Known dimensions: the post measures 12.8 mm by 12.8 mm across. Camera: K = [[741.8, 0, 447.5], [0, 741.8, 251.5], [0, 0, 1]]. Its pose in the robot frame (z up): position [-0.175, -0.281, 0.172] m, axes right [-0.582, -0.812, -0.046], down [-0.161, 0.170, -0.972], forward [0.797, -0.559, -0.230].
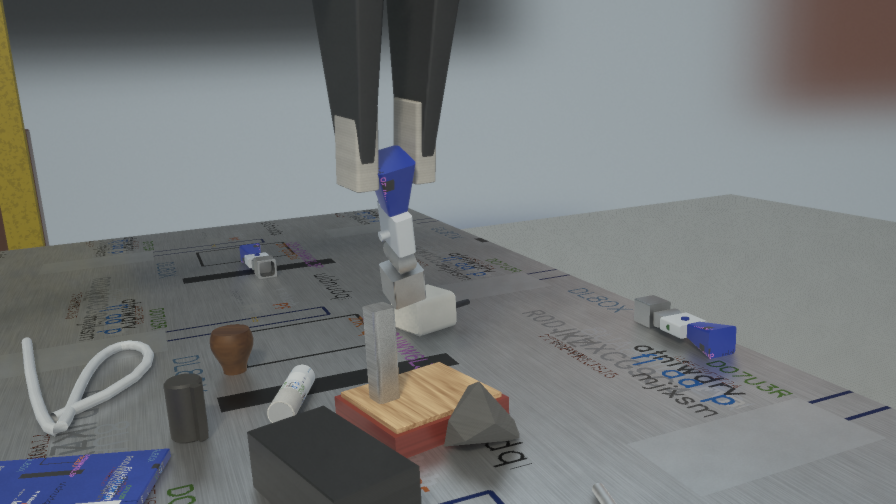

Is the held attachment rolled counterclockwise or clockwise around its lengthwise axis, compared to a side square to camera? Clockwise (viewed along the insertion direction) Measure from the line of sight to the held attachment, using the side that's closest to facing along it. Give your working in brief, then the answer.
Across its lower end, its midline runs from (389, 300) to (419, 289)
Square to the camera, that would run from (387, 297) to (421, 293)
So it's rolled about 21° counterclockwise
=> counterclockwise
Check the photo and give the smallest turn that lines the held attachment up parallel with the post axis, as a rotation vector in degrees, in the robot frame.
[14, 19, 0]
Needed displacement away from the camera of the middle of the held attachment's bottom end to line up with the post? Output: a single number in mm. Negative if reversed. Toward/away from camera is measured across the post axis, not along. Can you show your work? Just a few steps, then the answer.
Lower end at (404, 295), post at (378, 306)
Gap along the axis ≈ 4.5 mm
Pushed straight on, it lands at (405, 303)
Its miss has a component of 1.4 px away from the camera
Scale that way ≈ 0.59 px/mm
Offset = 1.4 / 0.59 = 2.4 mm
=> -2.4
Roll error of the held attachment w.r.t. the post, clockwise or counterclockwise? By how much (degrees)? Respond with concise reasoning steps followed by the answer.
Across its lower end, its midline runs from (389, 300) to (419, 289)
Matched to the post, that would run from (390, 302) to (418, 287)
So it's rolled about 9° clockwise
=> 9 degrees clockwise
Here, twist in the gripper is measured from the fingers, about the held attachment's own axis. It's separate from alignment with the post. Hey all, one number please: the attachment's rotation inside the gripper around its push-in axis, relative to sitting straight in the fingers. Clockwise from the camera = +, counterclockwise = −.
6°
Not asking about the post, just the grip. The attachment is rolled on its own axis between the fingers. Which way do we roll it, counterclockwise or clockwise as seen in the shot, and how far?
Counterclockwise, 6°
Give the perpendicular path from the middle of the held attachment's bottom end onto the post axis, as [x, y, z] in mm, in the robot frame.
[4.7, 12.6, 0.0]
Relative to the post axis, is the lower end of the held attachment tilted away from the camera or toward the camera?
away
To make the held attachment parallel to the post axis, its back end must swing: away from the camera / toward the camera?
away
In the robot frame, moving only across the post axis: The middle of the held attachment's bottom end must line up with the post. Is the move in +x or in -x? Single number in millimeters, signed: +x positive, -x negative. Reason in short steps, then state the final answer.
Move right ≈ -13.3 mm, along [-0.50, -0.86, 0.00]
Move away from the camera ≈ -2.3 mm, along [0.86, -0.50, 0.00]
x: -13.3 × -0.5 + -2.3 × 0.86 = 4.7 mm
=> 4.7
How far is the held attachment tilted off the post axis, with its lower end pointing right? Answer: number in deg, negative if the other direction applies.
3
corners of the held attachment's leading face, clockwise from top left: (382, 291), (412, 280), (427, 298), (396, 310)
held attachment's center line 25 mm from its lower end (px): (399, 255)
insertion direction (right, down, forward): [0.05, 0.97, 0.23]
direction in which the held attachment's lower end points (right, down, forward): [0.05, 0.80, 0.60]
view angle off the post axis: 73 degrees
